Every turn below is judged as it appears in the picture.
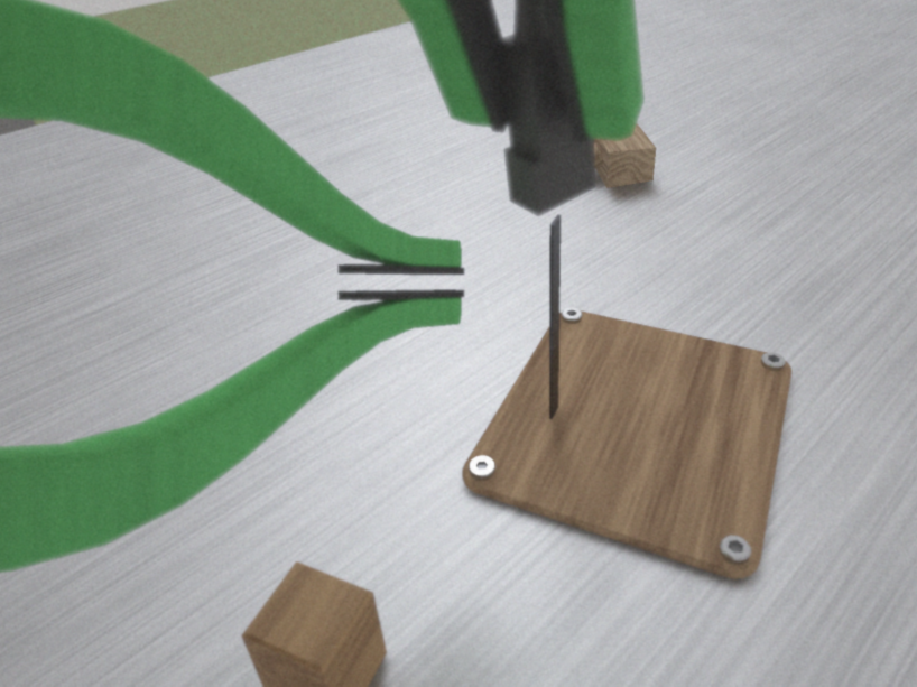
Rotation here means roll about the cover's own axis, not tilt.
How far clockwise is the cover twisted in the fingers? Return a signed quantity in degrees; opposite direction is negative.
+29
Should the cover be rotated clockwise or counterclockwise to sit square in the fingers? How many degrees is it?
Counterclockwise, 29°
